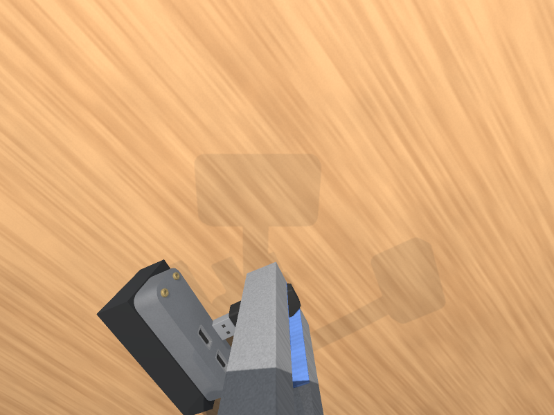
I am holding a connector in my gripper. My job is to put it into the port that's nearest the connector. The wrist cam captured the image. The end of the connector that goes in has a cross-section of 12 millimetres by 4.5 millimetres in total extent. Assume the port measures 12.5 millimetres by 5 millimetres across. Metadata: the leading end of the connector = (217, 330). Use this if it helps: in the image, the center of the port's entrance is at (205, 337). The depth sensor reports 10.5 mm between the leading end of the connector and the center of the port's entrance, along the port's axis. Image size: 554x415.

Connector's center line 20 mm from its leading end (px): (248, 316)
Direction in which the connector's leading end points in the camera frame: [-0.90, 0.43, 0.05]
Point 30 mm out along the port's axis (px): (250, 320)
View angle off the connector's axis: 64 degrees
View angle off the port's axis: 58 degrees
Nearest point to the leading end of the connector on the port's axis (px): (220, 331)
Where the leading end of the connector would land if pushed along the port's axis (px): (201, 336)
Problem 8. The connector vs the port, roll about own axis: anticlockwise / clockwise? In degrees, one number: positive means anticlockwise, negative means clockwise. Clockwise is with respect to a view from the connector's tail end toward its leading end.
0
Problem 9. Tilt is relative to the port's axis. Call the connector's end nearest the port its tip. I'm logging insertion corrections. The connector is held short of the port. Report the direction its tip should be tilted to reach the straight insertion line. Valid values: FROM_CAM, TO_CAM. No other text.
FROM_CAM
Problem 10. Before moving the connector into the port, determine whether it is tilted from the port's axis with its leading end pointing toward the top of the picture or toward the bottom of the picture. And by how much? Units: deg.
4 degrees down
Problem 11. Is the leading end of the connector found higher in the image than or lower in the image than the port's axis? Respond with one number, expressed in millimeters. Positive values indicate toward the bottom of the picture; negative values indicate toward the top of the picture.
-1.1
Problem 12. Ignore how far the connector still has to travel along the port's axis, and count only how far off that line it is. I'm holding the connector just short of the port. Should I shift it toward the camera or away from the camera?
I should shift it away from the camera.
